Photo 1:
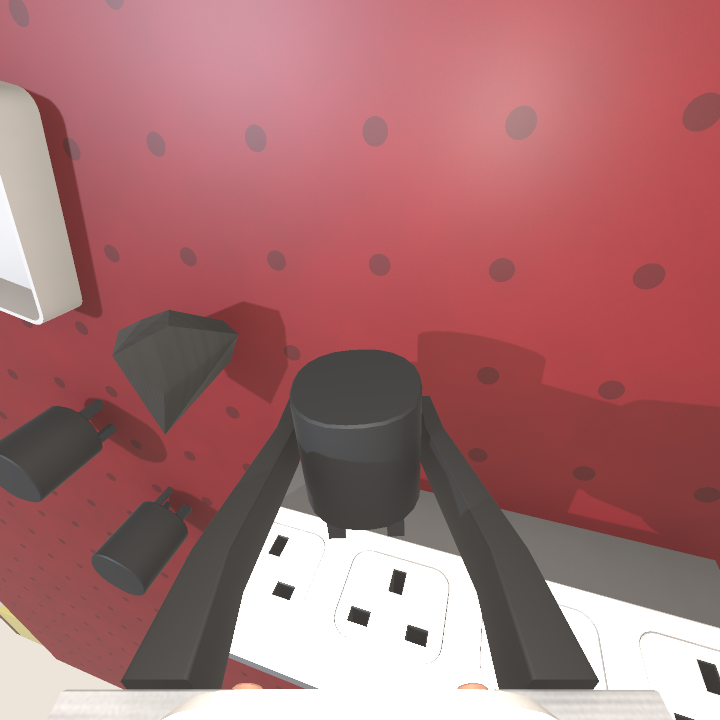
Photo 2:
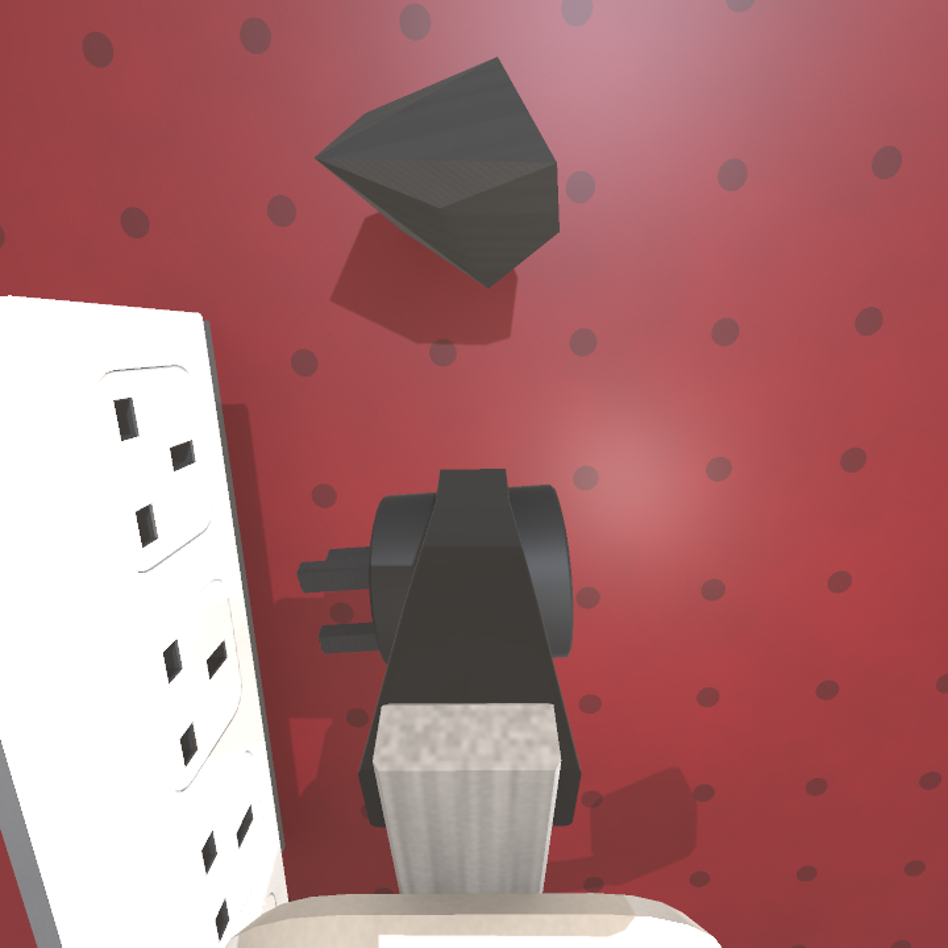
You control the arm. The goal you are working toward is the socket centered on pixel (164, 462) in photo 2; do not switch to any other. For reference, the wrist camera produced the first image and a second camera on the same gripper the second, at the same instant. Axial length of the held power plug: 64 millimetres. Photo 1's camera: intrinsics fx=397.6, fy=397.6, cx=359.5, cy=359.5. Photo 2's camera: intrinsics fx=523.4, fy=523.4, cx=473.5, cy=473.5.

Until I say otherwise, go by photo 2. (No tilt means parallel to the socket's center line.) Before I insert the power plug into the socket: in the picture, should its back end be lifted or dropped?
Dropped
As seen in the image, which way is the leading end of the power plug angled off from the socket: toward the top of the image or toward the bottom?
bottom
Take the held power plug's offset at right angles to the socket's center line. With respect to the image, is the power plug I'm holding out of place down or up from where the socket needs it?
down
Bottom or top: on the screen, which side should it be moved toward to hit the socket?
top
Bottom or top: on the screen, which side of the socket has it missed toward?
bottom
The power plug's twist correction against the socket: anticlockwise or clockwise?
The twist correction is clockwise.
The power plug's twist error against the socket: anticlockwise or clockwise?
The twist error is anticlockwise.
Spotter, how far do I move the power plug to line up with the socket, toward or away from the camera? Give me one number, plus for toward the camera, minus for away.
+28.8 mm
